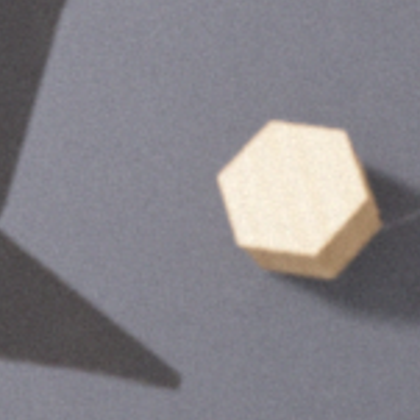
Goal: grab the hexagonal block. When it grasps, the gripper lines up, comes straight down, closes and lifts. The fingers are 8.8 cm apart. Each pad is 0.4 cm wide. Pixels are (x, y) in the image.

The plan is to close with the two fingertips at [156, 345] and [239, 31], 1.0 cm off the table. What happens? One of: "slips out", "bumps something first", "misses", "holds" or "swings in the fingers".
misses
